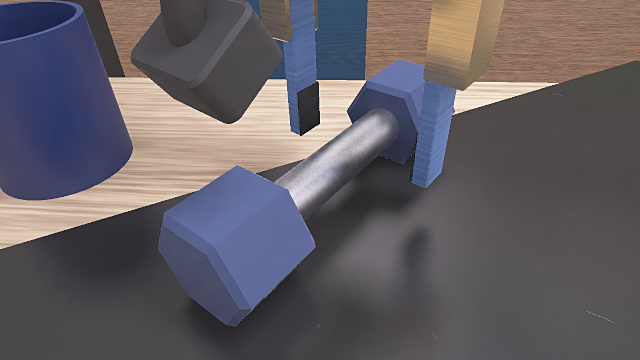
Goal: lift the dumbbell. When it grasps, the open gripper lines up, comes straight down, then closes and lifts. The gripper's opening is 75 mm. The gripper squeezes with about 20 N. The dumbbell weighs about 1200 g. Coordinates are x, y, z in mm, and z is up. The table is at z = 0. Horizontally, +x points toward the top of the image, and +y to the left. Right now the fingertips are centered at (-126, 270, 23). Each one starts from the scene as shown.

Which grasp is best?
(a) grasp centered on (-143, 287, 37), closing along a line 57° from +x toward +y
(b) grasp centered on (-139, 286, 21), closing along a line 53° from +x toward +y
(b)

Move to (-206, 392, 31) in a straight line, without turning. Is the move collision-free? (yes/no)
no
